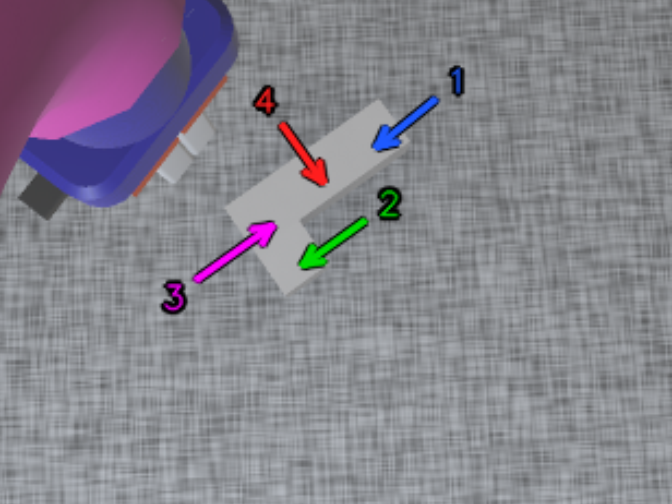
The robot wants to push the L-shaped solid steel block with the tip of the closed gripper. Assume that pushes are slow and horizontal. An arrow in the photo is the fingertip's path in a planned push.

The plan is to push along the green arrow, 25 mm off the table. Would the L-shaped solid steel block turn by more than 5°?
Yes
